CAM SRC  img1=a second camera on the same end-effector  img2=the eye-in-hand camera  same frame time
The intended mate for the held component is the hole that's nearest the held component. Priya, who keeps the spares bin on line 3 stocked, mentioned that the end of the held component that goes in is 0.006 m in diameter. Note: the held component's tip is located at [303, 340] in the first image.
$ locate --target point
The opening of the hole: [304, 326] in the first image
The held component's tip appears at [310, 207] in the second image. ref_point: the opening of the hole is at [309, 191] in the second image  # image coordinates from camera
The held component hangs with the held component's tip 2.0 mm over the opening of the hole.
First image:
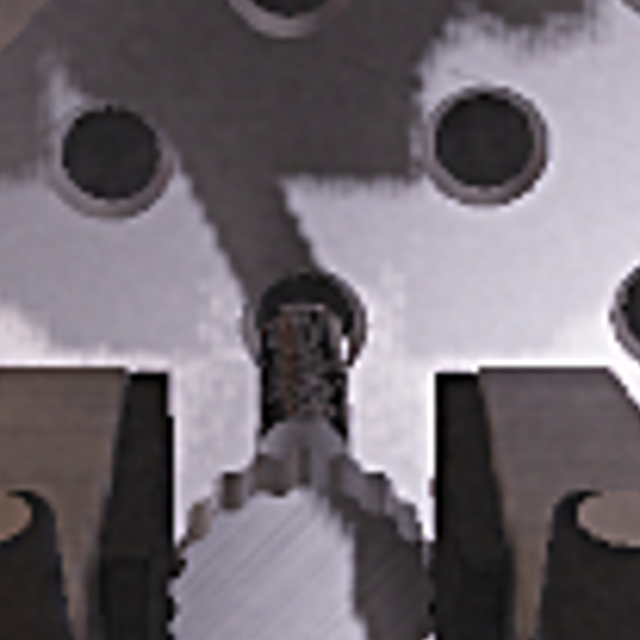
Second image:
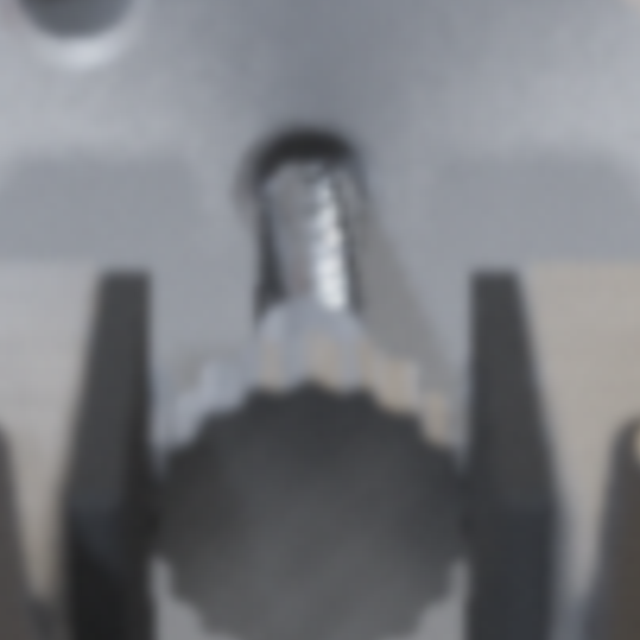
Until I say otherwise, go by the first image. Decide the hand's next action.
It's lined up and straight, so slide it straight in.
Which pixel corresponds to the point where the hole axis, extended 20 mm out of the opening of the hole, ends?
[298, 480]
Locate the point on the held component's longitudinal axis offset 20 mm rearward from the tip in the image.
[303, 499]
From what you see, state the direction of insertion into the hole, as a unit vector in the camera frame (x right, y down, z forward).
[0.02, -0.22, 0.97]
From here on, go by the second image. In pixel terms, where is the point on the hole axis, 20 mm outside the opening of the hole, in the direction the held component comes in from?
[316, 373]
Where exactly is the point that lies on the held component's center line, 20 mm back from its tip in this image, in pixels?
[310, 394]
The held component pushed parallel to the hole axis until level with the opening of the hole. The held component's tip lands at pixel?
[309, 191]
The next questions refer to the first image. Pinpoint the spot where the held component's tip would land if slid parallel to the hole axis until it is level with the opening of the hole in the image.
[304, 326]
